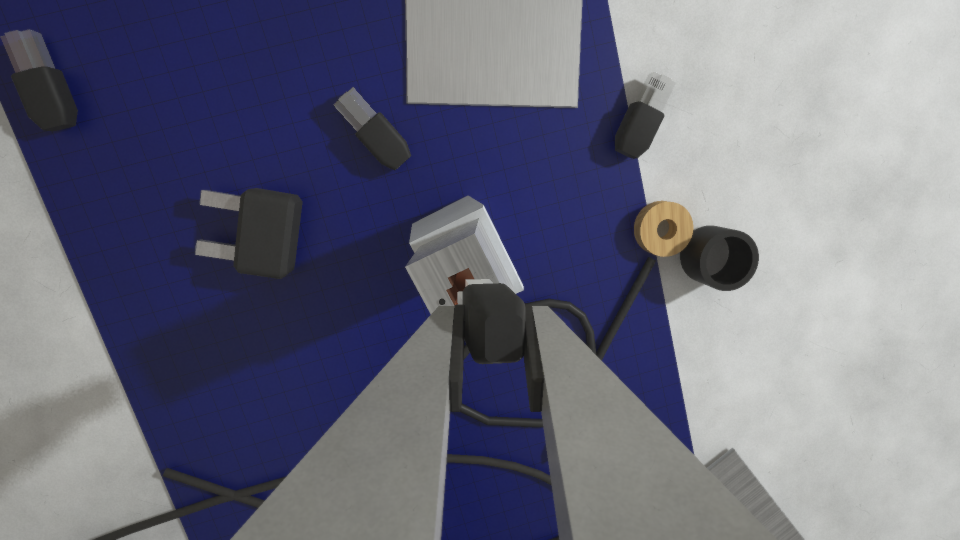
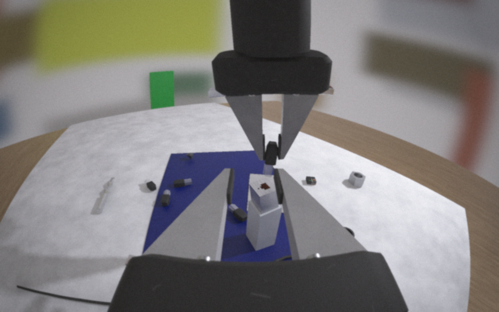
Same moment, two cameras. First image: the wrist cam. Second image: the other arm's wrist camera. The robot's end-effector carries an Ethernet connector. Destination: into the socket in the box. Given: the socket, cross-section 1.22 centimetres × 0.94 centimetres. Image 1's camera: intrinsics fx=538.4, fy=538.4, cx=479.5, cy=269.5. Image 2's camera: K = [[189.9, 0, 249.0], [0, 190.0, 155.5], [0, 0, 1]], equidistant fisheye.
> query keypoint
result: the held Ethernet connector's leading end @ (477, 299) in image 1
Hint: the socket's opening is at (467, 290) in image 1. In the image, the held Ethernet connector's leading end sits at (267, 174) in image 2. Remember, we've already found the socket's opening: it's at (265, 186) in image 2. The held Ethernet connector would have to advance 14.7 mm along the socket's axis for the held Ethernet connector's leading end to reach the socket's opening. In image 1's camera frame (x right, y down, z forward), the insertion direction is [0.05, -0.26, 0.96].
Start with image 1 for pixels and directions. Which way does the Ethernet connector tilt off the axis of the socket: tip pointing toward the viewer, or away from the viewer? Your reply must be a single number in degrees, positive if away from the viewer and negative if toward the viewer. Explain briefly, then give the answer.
Tip at (477, 299)
30 mm back along its center line: (497, 328)
If it were straight, that would be at (470, 342)
The difference has a component of 17.2 px toward the viewer
At about 4.17 px/mm, that's 17.2 / 4.17 = 4.1 mm
Its rear end leans asin(4.1 / 30) = 8° that way, so its tip points away from the viewer
So: 8
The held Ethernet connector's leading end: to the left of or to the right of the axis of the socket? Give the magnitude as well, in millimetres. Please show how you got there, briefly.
Tip at (477, 299), socket at (467, 290)
Gap along the axis ≈ 14.7 mm
Pushed straight in, it lands at (479, 284)
Its miss has a component of 11.4 px to the right
Scale that way ≈ 3.29 px/mm
Offset = 11.4 / 3.29 = 3.5 mm
So: 3.5 mm right
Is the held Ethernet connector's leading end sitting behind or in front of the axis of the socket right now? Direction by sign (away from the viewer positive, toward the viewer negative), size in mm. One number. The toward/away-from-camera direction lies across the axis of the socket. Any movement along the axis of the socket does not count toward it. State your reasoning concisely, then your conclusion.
Image 1: tip at (477, 299), socket at (467, 290)
Image 2: tip at (267, 174), socket at (265, 186)
Let g be the gap along the axis, d the offset away from image 1's camera, and s the offset to the right in image 1
s ≈ 3.5 mm
In image 1 it looks 1.9 mm out along the axis: 0.31 g + 0.95 d - 0.03 s = 1.9
In image 2 it looks 12.8 mm out along the axis: 0.79 g - 0.6 d - 0.12 s = 12.8
Solving: g = 14.7 mm, d = -2.7 mm
So: -2.7
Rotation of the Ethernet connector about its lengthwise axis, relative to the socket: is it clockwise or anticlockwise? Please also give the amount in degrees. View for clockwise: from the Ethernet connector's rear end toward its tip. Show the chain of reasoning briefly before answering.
Across its tip, its midline runs from (461, 300) to (492, 299)
Matched to the socket, that would run from (463, 307) to (491, 292)
So it's rolled about 26° clockwise
So: 26 degrees clockwise
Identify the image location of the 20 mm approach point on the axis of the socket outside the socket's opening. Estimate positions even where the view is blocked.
(461, 312)
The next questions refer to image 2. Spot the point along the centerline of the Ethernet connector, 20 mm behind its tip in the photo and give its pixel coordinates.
(270, 158)
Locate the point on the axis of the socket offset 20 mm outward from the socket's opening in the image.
(264, 171)
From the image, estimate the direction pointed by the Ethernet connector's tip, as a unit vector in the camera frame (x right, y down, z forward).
[-0.10, 0.91, 0.39]
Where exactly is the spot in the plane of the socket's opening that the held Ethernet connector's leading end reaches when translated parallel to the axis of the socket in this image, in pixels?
(268, 185)
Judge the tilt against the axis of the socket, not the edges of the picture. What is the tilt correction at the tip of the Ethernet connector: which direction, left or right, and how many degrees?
Right, 11°
